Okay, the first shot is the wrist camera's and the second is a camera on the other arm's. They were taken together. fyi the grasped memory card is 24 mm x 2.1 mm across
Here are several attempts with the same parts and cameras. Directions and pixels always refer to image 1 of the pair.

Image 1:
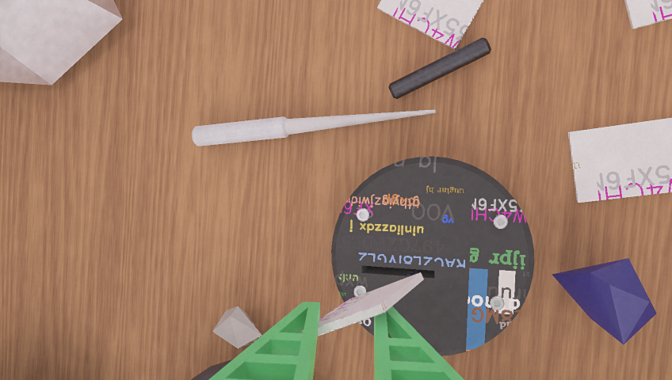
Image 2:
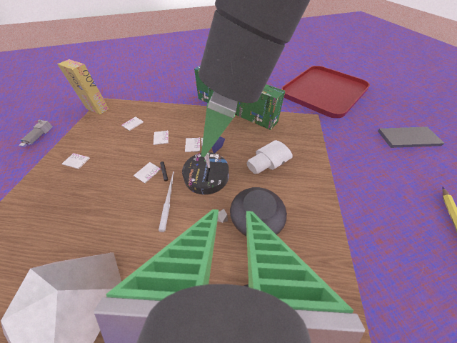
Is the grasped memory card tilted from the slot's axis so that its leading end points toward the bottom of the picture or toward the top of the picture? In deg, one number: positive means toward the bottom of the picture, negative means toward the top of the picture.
-4.3
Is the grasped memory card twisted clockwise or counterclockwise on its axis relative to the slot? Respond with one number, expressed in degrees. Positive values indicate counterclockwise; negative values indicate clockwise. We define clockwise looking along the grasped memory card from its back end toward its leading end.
26.3
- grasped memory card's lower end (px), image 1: [385, 289]
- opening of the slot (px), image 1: [397, 271]

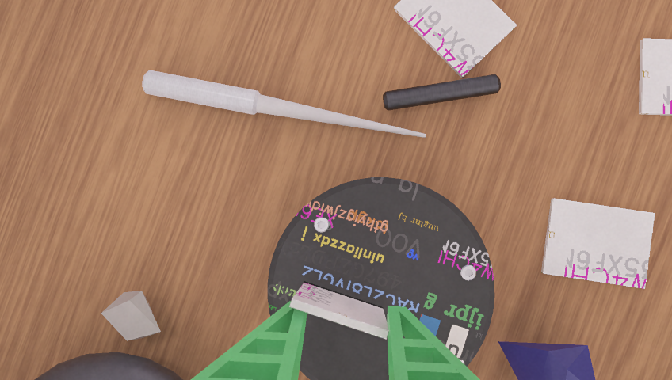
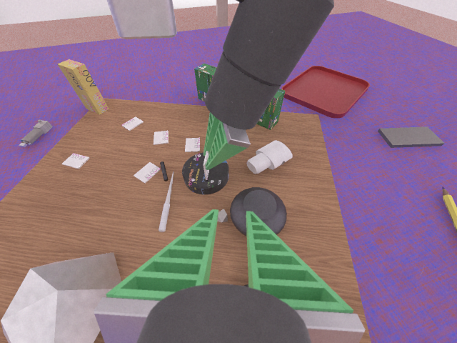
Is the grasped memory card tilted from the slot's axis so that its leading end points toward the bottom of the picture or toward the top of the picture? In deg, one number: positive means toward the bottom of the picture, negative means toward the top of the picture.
0.0
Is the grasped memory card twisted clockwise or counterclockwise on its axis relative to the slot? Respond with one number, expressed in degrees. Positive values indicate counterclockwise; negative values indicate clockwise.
0.0
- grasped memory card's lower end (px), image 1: [342, 298]
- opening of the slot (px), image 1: [342, 298]

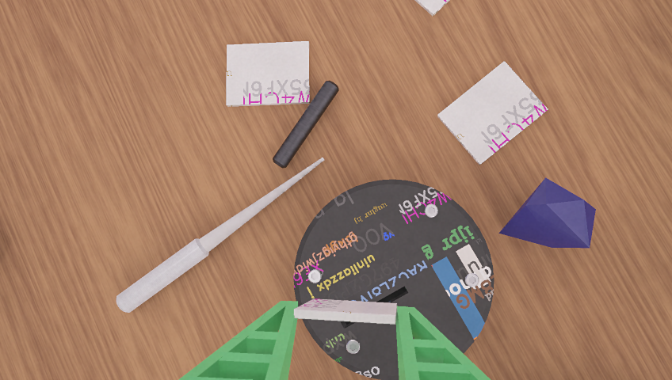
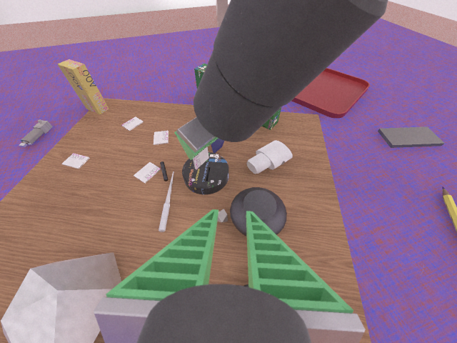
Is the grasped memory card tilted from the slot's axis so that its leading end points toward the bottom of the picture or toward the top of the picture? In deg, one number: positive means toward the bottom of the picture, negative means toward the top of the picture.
-1.1
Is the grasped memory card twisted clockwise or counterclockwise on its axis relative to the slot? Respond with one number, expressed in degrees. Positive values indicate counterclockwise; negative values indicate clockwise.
-31.9
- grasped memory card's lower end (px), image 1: [354, 304]
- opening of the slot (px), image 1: [374, 307]

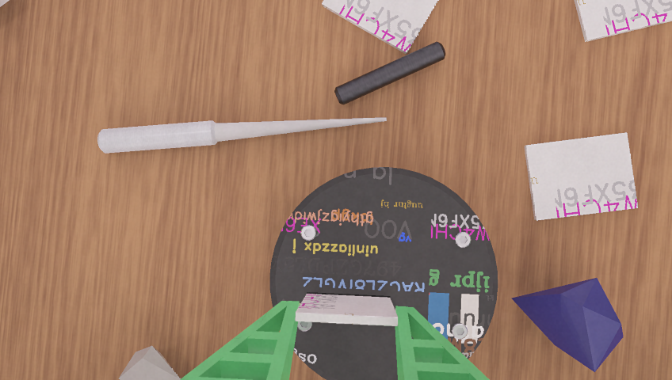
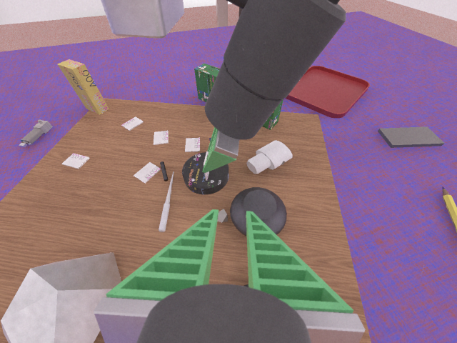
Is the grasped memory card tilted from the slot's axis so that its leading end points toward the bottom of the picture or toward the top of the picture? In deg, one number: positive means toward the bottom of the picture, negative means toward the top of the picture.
0.0
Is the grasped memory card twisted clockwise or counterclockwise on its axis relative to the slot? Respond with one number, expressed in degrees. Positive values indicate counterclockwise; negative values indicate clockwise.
0.0
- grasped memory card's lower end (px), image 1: [348, 299]
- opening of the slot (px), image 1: [348, 298]
